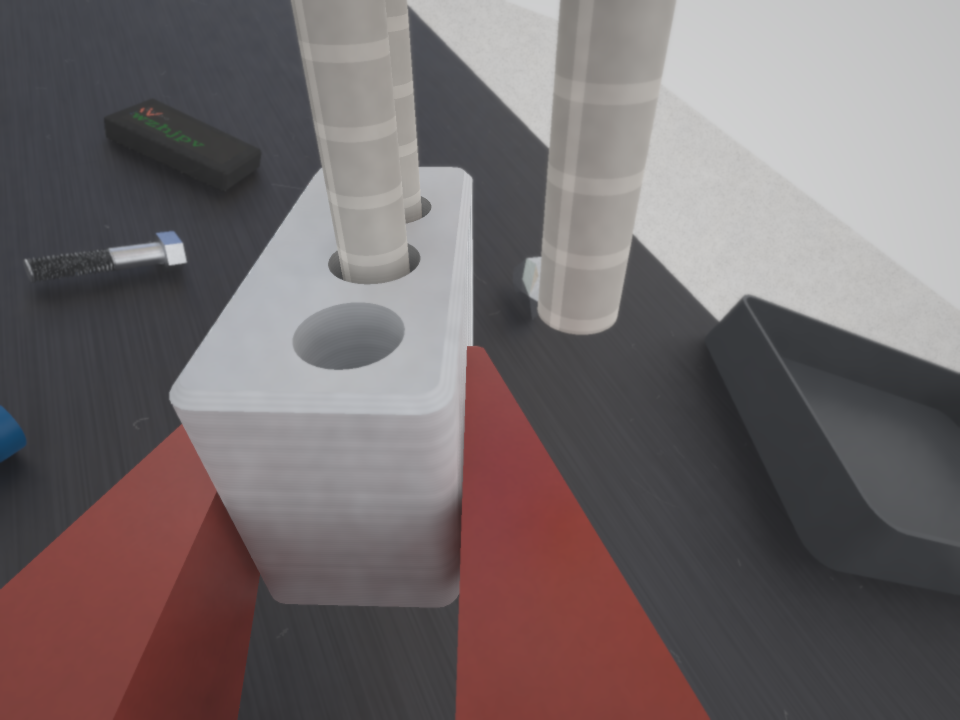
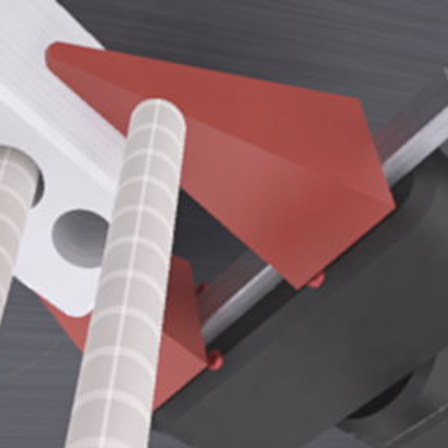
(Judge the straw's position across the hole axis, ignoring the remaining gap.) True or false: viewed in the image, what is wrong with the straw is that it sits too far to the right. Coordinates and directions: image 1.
True

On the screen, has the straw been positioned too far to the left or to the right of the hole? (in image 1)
It has been positioned too far to the right.

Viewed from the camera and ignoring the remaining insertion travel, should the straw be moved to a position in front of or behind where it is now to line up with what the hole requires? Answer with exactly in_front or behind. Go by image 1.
in_front
